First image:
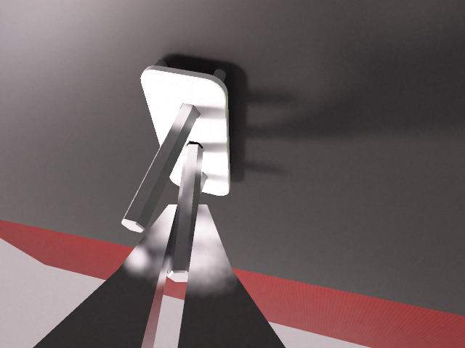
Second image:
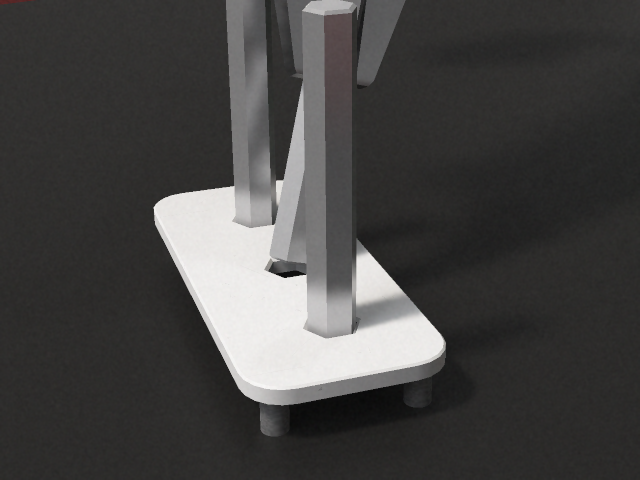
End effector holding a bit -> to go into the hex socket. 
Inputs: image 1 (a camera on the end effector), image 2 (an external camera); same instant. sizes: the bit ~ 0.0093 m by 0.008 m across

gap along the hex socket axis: 1 mm
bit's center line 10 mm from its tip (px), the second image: (300, 211)
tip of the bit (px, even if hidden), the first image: (194, 149)
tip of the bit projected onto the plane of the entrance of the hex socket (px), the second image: (290, 265)
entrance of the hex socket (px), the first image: (194, 147)
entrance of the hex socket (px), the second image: (290, 265)

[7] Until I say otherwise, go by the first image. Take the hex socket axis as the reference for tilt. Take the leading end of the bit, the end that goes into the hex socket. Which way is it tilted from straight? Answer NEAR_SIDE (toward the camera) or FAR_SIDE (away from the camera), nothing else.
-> FAR_SIDE
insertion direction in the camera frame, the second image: [0.01, 0.91, 0.42]
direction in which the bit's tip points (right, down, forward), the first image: [0.00, -0.71, 0.70]
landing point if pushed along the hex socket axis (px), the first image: (194, 147)
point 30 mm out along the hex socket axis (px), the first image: (173, 197)
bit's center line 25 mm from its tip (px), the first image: (190, 186)
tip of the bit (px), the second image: (290, 259)

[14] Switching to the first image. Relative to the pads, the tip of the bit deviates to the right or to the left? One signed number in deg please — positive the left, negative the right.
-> 0
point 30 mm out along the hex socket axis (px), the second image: (287, 122)
